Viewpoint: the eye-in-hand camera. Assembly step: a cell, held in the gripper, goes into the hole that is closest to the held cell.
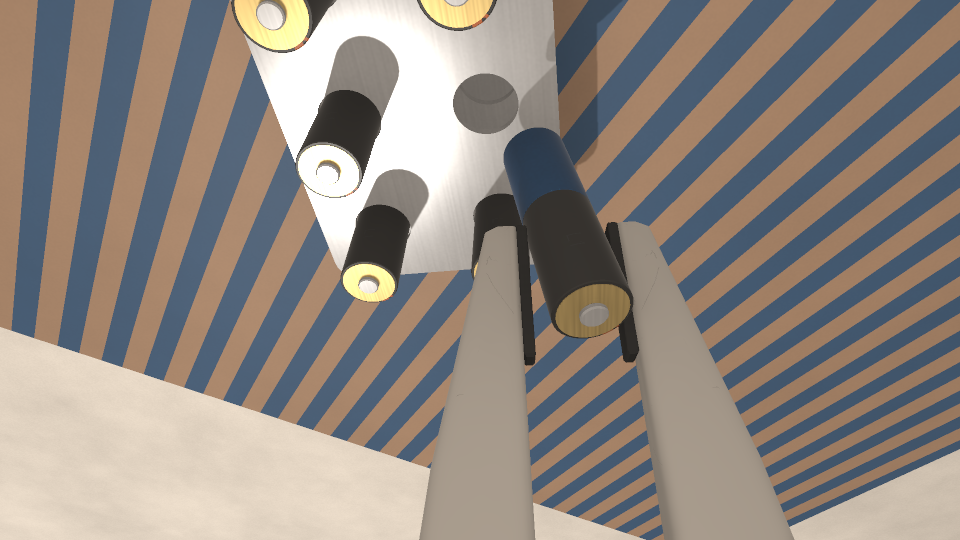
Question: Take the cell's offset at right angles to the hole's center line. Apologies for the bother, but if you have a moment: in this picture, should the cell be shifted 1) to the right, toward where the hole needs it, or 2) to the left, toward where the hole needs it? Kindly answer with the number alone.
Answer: 2
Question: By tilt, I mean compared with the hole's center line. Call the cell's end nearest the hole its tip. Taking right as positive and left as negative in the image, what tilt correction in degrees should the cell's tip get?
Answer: 10°
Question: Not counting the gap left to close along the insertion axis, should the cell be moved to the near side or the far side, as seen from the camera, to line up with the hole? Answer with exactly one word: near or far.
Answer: near
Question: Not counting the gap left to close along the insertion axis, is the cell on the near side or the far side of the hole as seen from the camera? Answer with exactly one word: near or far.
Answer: far
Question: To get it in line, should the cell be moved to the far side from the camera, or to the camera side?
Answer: To the camera side, 7.8 mm.
